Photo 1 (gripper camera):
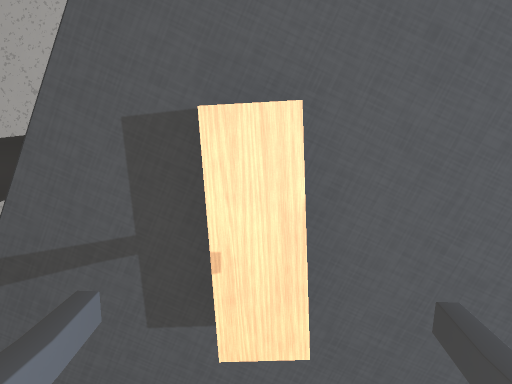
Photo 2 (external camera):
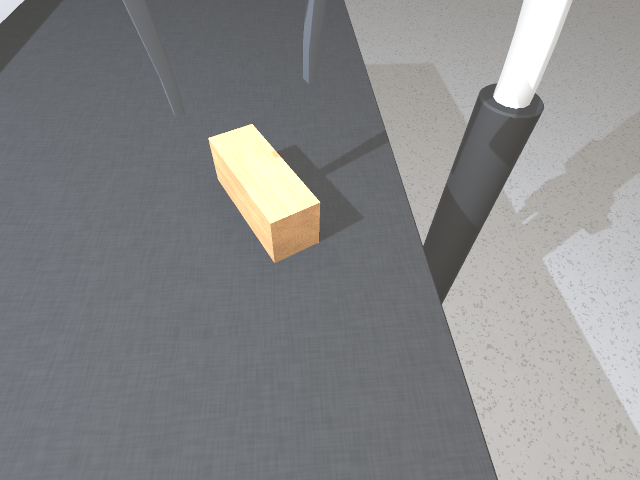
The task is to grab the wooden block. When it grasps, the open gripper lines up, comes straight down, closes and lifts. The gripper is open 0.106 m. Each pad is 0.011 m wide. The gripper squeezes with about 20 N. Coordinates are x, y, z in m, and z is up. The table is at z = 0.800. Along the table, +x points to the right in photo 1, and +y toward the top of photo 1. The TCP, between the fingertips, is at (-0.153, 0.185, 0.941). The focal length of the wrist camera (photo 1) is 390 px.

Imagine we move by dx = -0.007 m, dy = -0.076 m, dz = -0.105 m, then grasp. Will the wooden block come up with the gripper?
Yes

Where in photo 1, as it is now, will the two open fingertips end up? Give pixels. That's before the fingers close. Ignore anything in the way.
(170, 333) and (340, 339)

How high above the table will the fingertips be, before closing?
0.036 m

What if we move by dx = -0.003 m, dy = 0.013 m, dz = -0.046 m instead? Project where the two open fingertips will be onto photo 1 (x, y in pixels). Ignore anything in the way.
(137, 225) and (385, 231)

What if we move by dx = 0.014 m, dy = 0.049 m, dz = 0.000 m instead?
(133, 155) and (499, 163)
